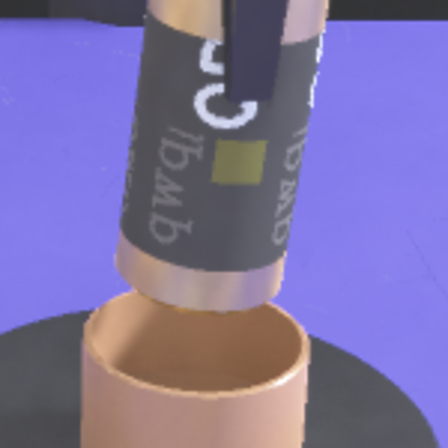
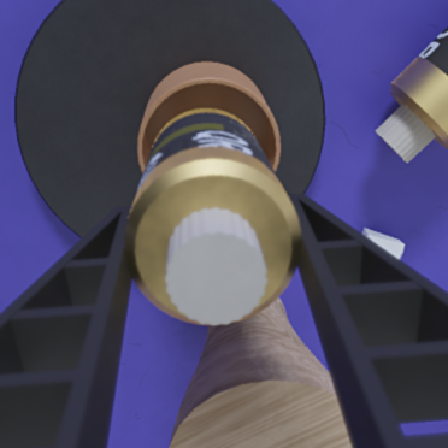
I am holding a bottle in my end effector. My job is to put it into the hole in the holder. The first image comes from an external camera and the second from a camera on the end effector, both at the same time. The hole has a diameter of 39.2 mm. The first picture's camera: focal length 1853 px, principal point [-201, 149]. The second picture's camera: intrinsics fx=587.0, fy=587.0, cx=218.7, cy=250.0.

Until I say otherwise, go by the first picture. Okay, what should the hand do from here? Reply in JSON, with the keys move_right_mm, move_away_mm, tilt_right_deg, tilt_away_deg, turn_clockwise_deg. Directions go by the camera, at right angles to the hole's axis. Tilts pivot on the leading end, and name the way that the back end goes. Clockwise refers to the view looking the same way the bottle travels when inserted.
{"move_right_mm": 0.3, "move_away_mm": -1.2, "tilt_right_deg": -5, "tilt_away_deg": -1, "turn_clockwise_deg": 0}
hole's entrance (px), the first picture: [195, 336]
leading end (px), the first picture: [196, 280]
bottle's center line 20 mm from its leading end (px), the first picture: [210, 183]
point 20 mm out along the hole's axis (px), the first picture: [199, 242]
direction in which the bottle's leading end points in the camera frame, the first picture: [-0.04, 0.91, 0.42]
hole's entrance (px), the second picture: [209, 151]
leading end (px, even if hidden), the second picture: [205, 163]
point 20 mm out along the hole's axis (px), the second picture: [211, 173]
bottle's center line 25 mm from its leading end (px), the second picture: [208, 187]
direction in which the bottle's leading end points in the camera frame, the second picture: [-0.04, -0.36, 0.93]
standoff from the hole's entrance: 1.14 cm
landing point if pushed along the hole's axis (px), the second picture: [205, 151]
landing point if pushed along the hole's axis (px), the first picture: [193, 333]
